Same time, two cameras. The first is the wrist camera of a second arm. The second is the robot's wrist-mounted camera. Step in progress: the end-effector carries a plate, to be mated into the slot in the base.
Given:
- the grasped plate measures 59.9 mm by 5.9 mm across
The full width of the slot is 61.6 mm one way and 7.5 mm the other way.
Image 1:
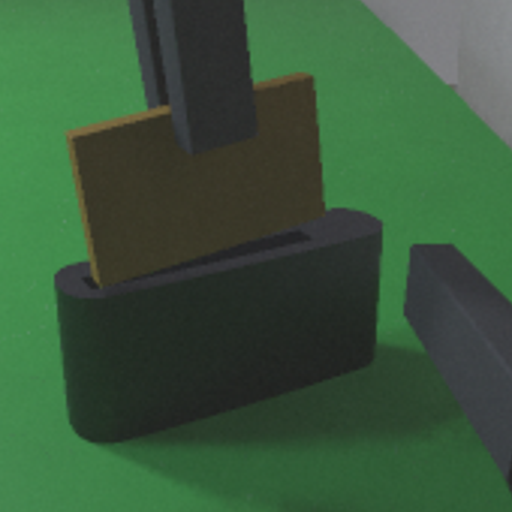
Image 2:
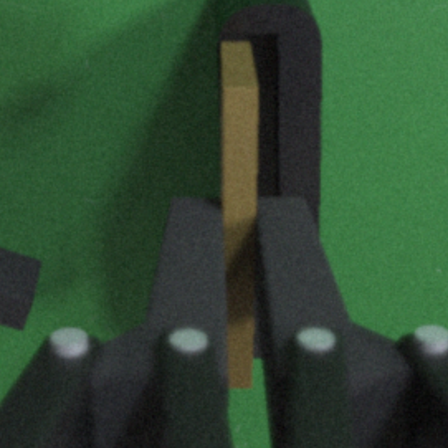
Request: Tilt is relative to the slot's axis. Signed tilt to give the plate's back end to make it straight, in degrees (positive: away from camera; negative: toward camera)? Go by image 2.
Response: +6.5°
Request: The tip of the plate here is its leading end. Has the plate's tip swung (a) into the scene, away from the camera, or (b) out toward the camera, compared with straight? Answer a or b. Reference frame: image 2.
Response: a
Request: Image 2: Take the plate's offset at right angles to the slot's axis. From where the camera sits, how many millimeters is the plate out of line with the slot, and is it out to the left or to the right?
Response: 6.5 mm, to the left
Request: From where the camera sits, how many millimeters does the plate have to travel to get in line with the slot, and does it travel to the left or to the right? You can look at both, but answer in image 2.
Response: 6.5 mm, to the right
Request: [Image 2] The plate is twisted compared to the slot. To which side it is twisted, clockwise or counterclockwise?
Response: Clockwise
